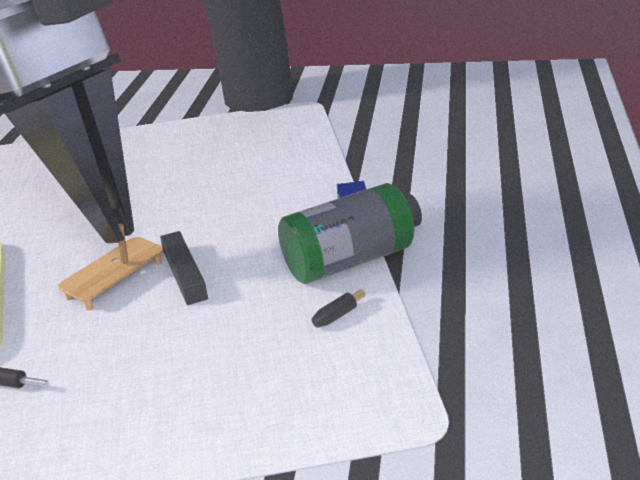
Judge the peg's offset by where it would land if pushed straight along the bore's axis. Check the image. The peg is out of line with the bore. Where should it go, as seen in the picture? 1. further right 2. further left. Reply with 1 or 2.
2

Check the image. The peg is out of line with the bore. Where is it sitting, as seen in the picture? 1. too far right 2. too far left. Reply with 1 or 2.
1

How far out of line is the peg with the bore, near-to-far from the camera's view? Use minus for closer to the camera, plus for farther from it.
-8 mm

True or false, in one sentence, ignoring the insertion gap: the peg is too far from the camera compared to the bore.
False, it is not too far from the camera.

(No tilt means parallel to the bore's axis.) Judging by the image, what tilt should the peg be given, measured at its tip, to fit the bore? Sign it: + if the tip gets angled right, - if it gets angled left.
5°

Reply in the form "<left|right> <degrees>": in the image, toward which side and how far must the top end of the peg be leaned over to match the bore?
left 5
